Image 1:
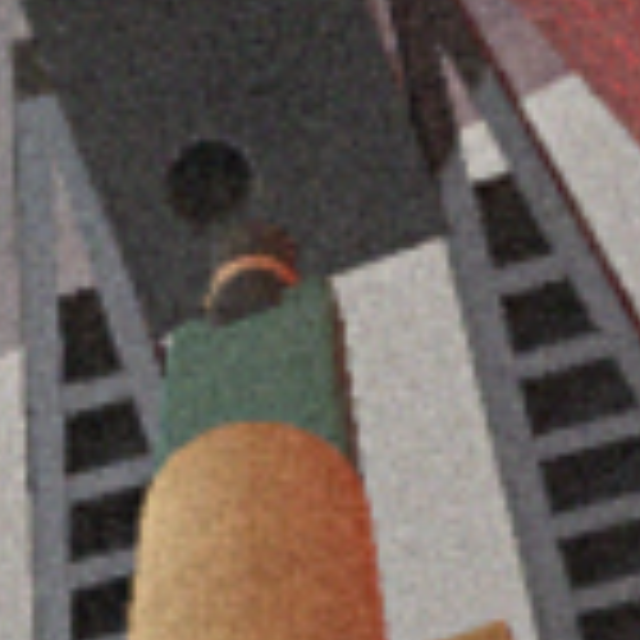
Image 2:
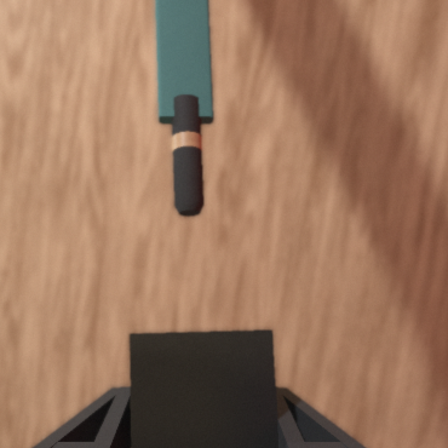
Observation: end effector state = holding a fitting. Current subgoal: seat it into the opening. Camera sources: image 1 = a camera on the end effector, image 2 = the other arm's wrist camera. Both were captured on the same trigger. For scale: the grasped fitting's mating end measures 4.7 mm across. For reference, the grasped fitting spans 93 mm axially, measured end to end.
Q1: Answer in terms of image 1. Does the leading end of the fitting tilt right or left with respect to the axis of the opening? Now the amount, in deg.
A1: 0°
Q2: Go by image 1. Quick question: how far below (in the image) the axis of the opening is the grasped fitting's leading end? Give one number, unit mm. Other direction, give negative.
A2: +0.1
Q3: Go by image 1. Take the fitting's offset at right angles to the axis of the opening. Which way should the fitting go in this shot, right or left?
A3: It should go left.
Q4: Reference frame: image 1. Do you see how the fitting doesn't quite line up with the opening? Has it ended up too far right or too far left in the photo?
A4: It's ended up too far right.
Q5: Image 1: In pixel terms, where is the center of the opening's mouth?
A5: [212, 182]
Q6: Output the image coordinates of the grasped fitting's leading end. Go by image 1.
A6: [255, 256]
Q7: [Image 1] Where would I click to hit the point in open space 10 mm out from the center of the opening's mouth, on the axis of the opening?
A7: [209, 218]
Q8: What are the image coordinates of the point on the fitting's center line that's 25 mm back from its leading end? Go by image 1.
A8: [256, 384]
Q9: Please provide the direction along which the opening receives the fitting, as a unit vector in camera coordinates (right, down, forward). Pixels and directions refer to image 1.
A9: [-0.01, -0.26, 0.97]
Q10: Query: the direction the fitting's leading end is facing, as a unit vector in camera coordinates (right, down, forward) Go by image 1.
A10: [-0.01, -0.26, 0.97]
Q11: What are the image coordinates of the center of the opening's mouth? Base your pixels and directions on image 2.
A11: [177, 337]
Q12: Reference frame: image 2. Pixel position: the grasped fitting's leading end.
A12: [189, 213]
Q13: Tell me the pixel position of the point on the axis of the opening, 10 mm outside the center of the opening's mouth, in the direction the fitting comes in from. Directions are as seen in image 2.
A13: [175, 271]
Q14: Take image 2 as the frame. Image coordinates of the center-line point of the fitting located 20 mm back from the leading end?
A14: [185, 89]
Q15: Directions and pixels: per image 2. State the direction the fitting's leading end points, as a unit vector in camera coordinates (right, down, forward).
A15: [0.04, 0.99, -0.12]
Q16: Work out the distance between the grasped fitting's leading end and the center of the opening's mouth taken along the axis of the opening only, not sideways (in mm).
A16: 18.7
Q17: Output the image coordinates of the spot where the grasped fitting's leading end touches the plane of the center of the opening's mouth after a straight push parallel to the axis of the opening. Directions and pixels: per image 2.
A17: [194, 336]
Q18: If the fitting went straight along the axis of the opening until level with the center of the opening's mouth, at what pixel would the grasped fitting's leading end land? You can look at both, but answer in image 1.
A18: [254, 184]
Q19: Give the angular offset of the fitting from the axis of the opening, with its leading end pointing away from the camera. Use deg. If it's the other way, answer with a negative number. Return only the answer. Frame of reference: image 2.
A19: 0
